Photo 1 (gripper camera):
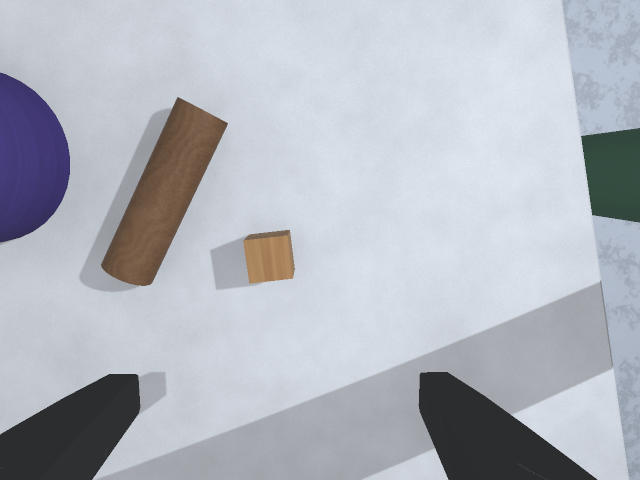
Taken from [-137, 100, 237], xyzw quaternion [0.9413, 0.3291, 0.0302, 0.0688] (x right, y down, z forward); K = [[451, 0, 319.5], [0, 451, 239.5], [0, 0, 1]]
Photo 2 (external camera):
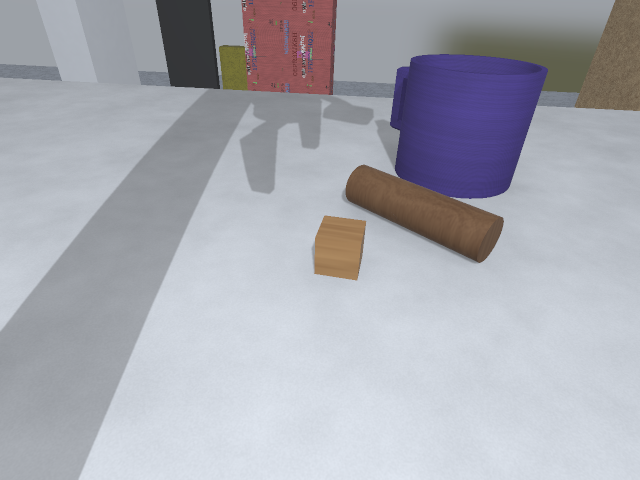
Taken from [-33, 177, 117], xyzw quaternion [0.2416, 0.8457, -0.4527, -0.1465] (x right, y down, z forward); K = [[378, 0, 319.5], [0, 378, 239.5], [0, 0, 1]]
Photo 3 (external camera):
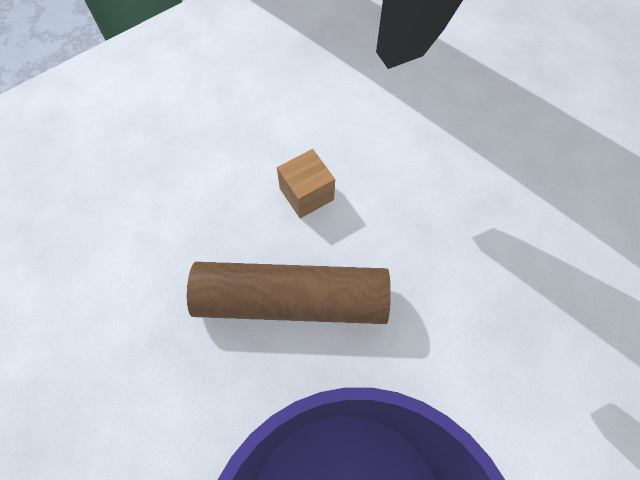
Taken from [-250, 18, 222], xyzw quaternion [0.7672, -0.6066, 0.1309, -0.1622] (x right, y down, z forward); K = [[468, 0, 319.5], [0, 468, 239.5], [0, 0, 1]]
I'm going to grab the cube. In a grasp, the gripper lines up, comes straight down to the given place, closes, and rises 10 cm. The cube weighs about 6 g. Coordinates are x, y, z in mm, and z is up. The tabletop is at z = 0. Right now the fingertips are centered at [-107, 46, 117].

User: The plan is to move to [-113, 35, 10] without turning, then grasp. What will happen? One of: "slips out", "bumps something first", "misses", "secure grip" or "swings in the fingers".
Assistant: misses

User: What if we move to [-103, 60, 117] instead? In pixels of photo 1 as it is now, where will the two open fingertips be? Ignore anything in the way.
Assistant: [180, 362] and [462, 360]

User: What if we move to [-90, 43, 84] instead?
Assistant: [208, 381] and [428, 380]

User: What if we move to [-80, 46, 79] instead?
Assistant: [237, 384] and [450, 383]

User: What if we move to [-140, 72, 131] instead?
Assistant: [65, 259] and [399, 258]
